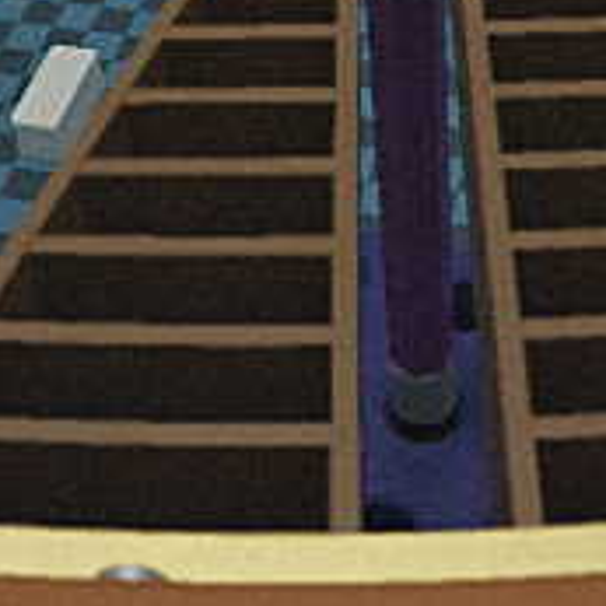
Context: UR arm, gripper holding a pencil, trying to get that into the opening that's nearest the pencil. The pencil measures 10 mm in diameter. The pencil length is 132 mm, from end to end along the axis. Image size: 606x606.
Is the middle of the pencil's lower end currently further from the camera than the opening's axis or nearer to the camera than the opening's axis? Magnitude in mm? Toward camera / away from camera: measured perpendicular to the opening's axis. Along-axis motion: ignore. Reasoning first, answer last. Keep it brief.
Lower end at (423, 403), opening at (424, 410)
Gap along the axis ≈ 3.0 mm
Pushed straight in, it lands at (424, 413)
Its miss has a component of 3.3 px nearer to the camera
Scale that way ≈ 4.9 px/mm
Offset = 3.3 / 4.9 = 0.7 mm
Answer: Nearer, 0.7 mm

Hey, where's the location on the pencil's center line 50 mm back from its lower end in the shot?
(414, 187)

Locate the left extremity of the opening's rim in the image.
(387, 411)

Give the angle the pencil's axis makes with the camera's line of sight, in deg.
36°

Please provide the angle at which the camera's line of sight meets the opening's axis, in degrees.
36°

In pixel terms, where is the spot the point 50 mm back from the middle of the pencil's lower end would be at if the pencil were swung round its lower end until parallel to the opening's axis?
(415, 186)
